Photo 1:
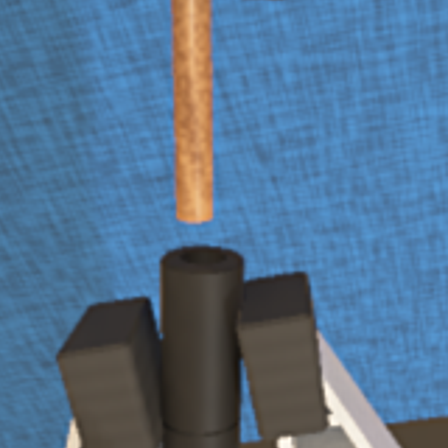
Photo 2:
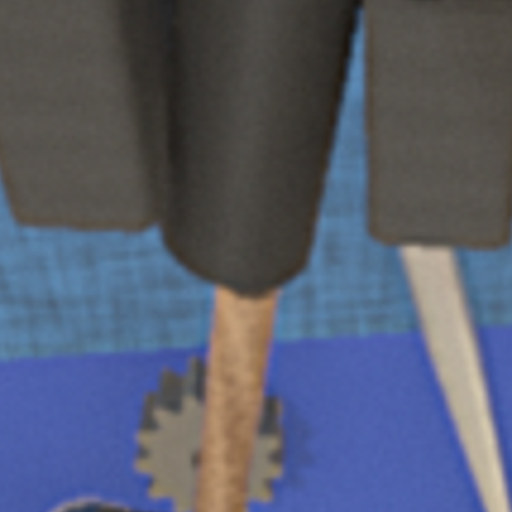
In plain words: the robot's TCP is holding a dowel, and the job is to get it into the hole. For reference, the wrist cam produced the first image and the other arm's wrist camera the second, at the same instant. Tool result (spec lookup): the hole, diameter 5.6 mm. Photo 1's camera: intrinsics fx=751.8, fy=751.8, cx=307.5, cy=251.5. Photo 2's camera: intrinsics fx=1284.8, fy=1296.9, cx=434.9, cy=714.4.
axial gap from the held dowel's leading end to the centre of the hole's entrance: 4.6 mm
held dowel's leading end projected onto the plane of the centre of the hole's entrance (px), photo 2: [257, 227]
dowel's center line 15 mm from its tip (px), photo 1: [192, 92]
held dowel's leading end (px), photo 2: [249, 278]
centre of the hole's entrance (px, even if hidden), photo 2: [236, 239]
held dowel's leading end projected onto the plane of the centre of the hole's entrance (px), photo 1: [194, 252]
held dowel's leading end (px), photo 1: [194, 216]
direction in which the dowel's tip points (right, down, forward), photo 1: [-0.04, 0.94, 0.34]

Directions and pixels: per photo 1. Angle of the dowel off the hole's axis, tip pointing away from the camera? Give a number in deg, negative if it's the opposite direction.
2
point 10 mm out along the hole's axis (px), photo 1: [203, 176]

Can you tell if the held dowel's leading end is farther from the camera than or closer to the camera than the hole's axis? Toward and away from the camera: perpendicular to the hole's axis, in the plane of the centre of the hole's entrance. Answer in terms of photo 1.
farther

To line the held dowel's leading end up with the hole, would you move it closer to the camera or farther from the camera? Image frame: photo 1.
closer
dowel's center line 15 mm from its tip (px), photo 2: [229, 425]
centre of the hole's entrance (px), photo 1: [203, 257]
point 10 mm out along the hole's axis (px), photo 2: [221, 345]
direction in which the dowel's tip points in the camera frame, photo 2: [0.23, -0.50, -0.83]
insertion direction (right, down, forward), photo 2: [0.24, -0.47, -0.85]

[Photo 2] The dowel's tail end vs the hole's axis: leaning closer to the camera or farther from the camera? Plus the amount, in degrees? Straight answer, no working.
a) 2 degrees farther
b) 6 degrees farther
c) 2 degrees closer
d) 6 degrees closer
c

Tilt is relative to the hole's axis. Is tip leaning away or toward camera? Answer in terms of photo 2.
away
